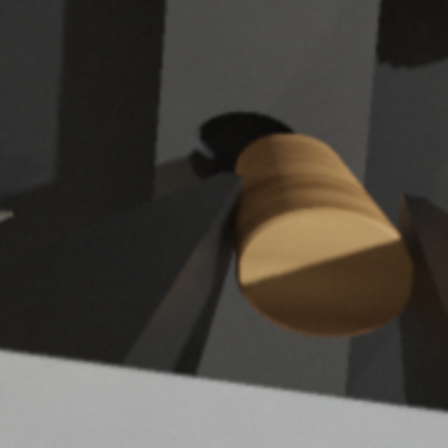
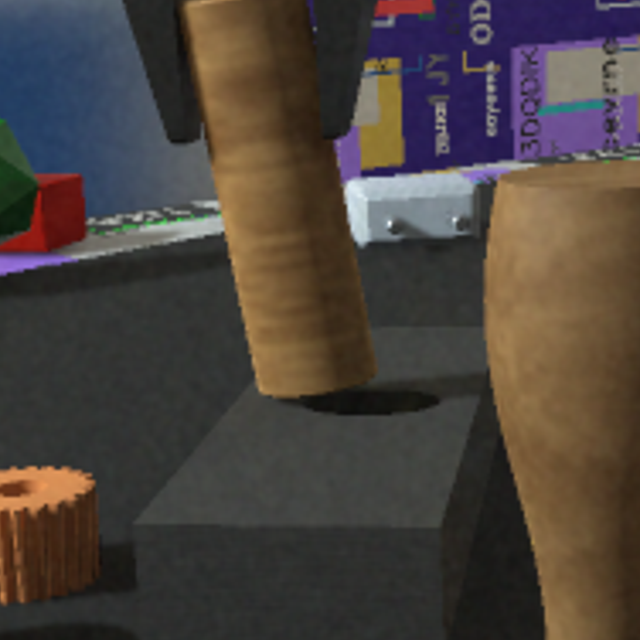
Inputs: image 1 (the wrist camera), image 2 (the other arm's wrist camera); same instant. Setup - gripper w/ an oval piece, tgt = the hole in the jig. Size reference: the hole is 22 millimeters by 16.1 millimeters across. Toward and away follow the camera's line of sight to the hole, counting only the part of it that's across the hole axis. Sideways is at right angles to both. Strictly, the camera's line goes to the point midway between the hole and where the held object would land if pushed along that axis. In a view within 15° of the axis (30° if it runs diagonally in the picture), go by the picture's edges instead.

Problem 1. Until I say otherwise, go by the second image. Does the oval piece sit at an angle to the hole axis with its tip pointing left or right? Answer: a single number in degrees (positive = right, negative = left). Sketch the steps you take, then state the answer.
Tip at (318, 382)
50 mm back along its center line: (255, 68)
If it were straight, that would be at (302, 59)
The difference has a component of 47.0 px left
At about 6.69 px/mm, that's 47.0 / 6.69 = 7.0 mm
Its rear end leans asin(7.0 / 50) = 8° that way, so its tip points right
So: 8
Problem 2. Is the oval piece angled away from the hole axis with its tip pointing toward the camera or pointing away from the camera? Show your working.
If it were straight, the oval piece would be seen about 76° from end-on
It's seen about 72° from end-on
Its rear end leans 76 - 72 = 4° toward the camera, so its tip points away from the camera
So: away
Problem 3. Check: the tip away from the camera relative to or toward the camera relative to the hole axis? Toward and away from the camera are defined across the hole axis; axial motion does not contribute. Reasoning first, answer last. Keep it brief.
The second image: tip at (318, 382), hole at (370, 402)
The first image: tip at (290, 171), hole at (246, 154)
Let g be the gap along the axis, d the offset away from the second image's camera, and s the offset to the right in the second image
s ≈ -8.1 mm
In the second image it looks 3.4 mm out along the axis: 0.97 g + 0.25 d = 3.4
In the first image it looks -1.0 mm out along the axis: 0.27 g + 0.82 d + 0.5 s = -1.0
Solving: g = 2.8 mm, d = 2.8 mm
So: away
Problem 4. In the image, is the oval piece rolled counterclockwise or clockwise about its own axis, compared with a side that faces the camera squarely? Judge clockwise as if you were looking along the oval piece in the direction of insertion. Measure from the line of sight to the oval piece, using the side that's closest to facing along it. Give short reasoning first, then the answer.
Across its tip, its midline runs from (263, 389) to (374, 375)
Square to the camera, that would run from (262, 393) to (374, 371)
So it's rolled about 14° clockwise
So: clockwise
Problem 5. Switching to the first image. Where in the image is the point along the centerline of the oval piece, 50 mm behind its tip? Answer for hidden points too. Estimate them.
(317, 244)
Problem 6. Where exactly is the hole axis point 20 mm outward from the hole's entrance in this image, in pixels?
(230, 185)
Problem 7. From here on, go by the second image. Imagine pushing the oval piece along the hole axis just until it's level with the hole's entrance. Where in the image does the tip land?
(319, 399)
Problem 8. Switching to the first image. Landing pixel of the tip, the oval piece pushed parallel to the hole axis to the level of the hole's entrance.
(291, 166)
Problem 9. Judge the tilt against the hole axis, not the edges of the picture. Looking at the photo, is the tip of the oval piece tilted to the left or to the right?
To the left.
